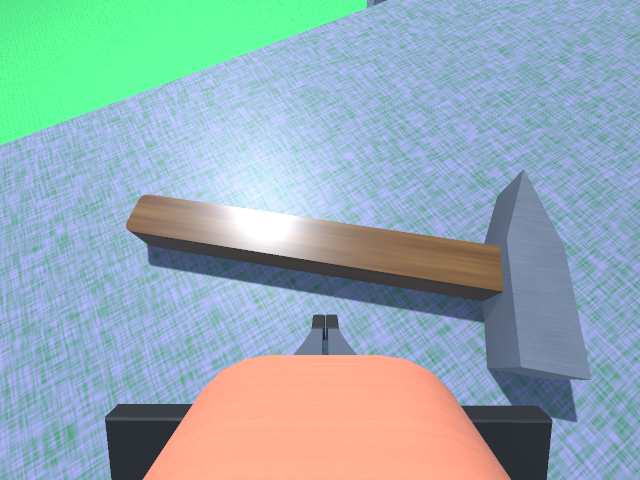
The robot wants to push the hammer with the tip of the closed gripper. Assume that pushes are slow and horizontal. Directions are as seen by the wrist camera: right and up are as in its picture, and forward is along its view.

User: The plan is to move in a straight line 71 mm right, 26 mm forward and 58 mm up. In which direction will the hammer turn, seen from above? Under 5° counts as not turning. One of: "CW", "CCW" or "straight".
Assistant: CW

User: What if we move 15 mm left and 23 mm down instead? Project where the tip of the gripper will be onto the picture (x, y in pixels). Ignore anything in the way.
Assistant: [297, 360]
